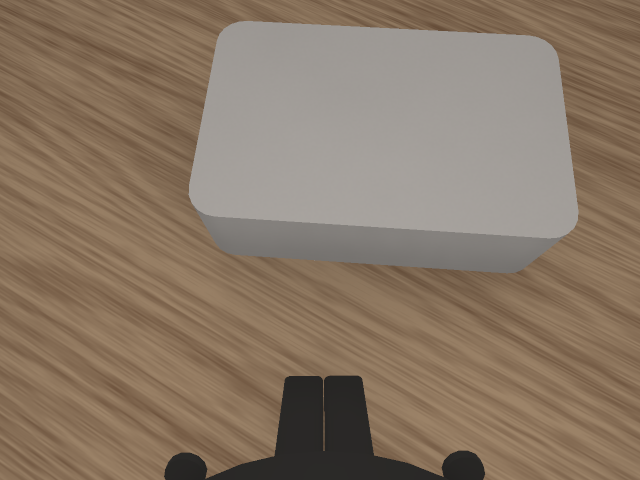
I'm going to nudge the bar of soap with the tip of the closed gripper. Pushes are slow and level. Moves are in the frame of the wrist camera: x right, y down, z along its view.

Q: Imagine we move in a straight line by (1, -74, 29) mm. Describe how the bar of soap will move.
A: It slides, and turns clockwise by about 25° (seen from above).
